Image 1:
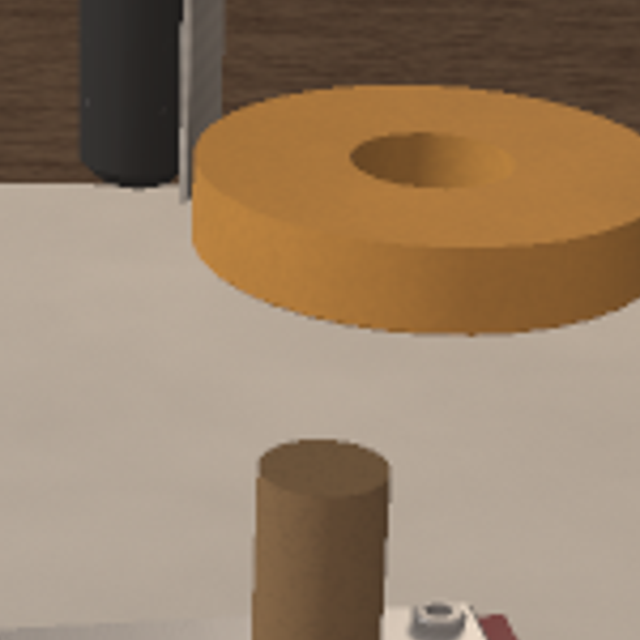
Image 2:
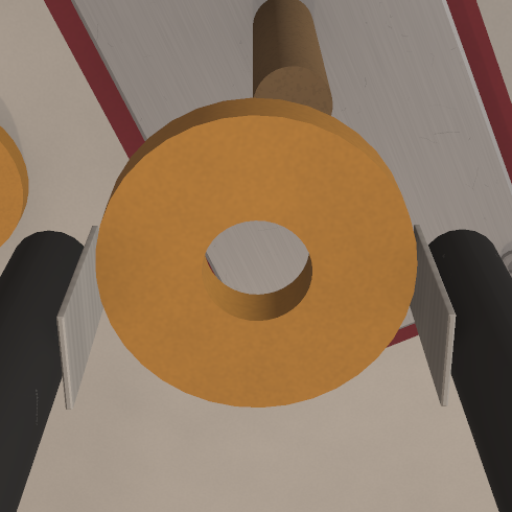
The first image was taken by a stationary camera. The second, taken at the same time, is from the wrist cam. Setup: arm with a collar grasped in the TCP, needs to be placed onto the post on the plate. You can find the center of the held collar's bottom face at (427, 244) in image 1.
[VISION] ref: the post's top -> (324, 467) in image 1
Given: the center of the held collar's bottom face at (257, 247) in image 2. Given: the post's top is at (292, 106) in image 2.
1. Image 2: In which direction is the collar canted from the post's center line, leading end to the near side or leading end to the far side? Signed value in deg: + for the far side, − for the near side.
0
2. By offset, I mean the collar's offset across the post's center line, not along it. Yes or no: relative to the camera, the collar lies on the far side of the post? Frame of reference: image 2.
Yes
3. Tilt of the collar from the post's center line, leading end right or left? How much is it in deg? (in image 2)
0°
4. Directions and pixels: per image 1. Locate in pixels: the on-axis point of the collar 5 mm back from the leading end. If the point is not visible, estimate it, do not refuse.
(430, 193)
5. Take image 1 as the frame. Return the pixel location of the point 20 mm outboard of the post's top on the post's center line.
(334, 259)
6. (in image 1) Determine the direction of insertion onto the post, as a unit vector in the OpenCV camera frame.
[-0.02, 0.93, 0.37]
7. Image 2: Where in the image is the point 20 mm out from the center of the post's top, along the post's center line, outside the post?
(298, 149)
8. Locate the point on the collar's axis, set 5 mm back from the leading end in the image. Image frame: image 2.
(257, 262)
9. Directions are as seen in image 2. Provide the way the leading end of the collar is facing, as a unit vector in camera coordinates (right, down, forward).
[-0.03, -0.46, 0.89]
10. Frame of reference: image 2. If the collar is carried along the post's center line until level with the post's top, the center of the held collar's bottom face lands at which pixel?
(256, 205)
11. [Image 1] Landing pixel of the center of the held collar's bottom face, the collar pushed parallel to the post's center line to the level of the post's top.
(418, 406)
